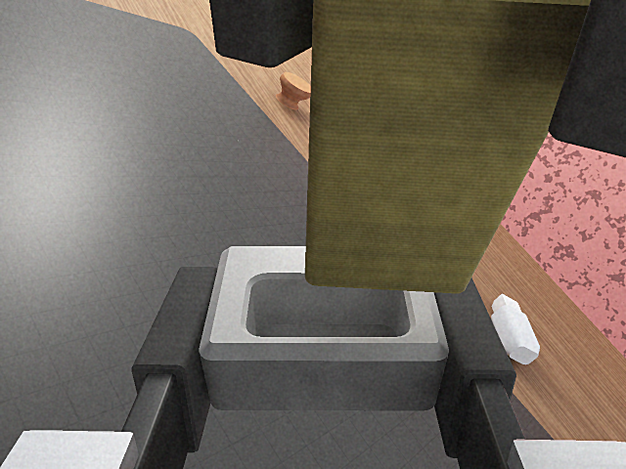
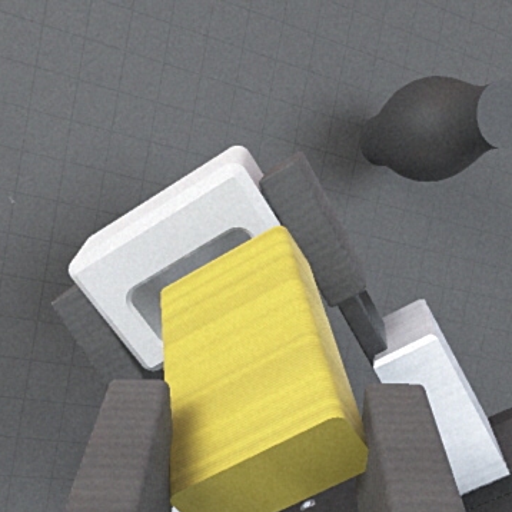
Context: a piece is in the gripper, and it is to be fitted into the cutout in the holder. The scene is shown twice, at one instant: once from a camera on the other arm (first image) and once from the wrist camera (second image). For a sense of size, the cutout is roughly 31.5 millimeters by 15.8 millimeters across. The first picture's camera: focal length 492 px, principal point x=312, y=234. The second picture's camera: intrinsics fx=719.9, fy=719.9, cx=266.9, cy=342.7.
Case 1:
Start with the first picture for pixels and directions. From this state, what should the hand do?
Swing the piece's tail end 4° to the left and 15° away from the viewer, pivoting on its tip. Roll it 2° anticlockwise, as seen from its tail end. Shift the piece 10.2 mm to the left and 2.5 mm toward the viewer. Then guide it straight in.

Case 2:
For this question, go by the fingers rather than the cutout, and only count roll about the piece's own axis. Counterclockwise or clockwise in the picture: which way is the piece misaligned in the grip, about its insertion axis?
counterclockwise

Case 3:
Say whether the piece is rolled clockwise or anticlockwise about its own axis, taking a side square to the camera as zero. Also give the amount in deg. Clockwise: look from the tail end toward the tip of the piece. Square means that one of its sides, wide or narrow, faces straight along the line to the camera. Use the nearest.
Anticlockwise, 14°
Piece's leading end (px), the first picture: x=384, y=258
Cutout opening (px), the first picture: x=327, y=302
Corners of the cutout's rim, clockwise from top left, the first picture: x=252, y=275, x=401, y=275, x=413, y=333, x=243, y=333
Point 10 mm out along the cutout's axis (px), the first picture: x=328, y=264
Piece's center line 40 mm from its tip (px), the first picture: x=431, y=72
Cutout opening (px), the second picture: x=202, y=290
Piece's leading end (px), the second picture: x=235, y=281
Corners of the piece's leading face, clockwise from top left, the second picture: x=156, y=292, x=282, y=221, x=313, y=270, x=192, y=335
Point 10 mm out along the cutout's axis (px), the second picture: x=197, y=309
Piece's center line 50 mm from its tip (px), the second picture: x=270, y=468
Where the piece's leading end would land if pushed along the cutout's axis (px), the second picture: x=238, y=262
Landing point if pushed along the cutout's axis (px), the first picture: x=379, y=297

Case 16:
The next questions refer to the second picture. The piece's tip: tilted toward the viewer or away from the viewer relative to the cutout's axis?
Toward

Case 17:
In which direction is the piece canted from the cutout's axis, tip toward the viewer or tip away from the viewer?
Toward

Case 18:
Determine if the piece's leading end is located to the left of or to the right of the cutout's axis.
Right

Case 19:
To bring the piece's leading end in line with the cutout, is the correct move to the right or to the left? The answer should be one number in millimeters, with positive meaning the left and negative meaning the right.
6.5
